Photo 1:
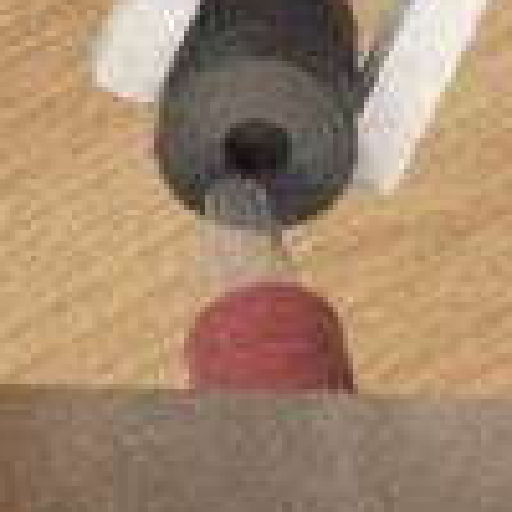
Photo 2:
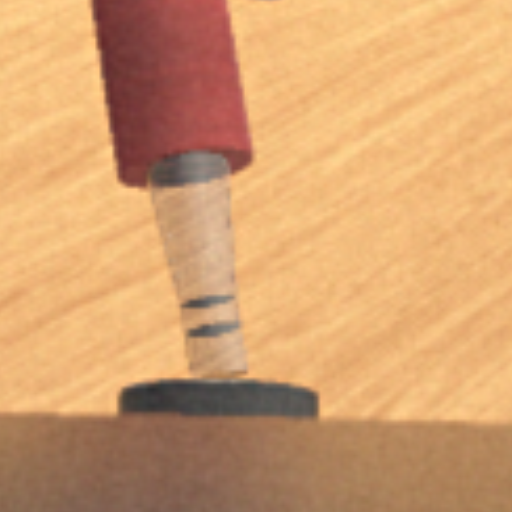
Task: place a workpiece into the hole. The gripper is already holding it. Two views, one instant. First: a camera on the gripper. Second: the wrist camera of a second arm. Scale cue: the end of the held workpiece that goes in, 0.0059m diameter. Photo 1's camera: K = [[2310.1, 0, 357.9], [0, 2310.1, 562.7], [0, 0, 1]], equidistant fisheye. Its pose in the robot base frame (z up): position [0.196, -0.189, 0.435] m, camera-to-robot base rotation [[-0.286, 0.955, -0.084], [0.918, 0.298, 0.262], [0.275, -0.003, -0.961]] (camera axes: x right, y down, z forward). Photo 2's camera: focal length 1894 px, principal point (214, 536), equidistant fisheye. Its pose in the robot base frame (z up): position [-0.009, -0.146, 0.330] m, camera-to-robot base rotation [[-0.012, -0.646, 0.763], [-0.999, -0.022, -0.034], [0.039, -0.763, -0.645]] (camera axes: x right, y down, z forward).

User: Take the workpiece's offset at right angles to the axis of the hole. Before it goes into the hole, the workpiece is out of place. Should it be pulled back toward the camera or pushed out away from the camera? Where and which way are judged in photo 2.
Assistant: Pulled back

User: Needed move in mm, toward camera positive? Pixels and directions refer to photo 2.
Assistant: 5 mm

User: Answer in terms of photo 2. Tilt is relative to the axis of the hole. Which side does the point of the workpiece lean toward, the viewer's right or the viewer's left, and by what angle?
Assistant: The viewer's right, 10°

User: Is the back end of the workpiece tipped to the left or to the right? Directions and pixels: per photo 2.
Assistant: left

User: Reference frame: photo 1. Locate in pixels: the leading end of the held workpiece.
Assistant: (235, 198)

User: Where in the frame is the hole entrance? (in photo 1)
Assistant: (256, 149)

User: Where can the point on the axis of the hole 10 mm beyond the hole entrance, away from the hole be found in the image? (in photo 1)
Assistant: (252, 204)

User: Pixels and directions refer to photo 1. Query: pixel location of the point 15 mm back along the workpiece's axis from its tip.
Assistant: (254, 294)

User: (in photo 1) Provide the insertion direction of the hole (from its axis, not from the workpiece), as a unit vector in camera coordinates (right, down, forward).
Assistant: [0.00, -0.66, 0.75]

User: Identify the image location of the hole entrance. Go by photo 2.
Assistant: (219, 391)

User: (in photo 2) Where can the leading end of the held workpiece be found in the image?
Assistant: (220, 377)

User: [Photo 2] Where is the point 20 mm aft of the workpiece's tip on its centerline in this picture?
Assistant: (189, 189)

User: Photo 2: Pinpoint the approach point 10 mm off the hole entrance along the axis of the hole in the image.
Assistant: (220, 292)

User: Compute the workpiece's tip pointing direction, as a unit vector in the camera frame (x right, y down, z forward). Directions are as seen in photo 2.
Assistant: [0.16, 0.99, -0.06]

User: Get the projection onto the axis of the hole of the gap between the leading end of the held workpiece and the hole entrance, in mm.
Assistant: 2

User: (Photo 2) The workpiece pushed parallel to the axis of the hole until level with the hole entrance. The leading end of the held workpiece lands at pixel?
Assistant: (219, 398)

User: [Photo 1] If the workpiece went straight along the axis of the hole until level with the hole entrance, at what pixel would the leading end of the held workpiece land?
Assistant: (236, 186)
